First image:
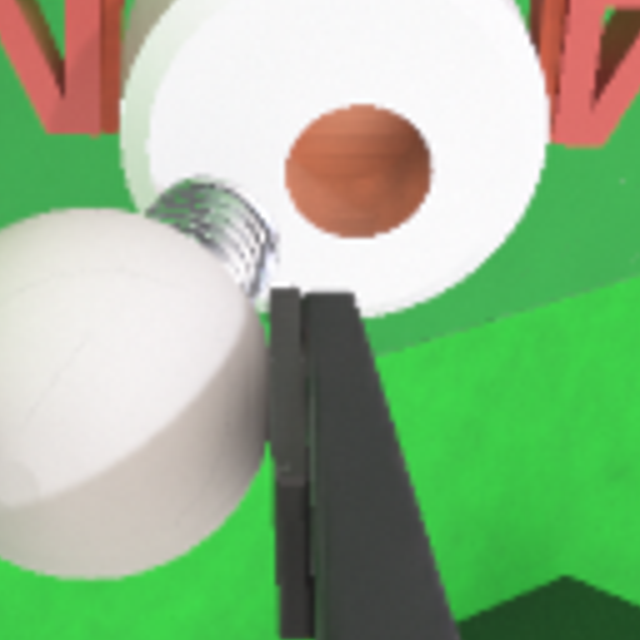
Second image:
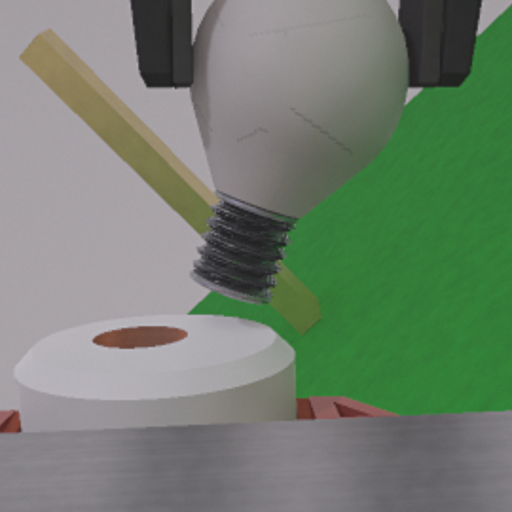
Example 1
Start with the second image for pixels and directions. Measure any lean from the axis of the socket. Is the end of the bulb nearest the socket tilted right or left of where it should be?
left

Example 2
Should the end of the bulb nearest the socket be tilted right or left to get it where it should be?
right

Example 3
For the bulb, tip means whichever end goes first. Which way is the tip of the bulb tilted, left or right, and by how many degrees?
Left, 21 degrees

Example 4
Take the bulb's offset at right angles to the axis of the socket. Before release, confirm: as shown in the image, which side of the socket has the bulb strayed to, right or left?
Right

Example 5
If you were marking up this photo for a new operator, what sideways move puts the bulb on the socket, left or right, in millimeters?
Left, 12.3 mm

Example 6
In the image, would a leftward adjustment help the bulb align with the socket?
Yes

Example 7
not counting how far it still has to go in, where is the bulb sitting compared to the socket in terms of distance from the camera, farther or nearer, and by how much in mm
farther, 3.3 mm

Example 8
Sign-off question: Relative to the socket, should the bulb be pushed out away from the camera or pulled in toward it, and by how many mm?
In toward the camera, 3.3 mm

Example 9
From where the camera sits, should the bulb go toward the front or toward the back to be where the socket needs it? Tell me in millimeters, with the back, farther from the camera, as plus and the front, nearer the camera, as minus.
-3.3 mm
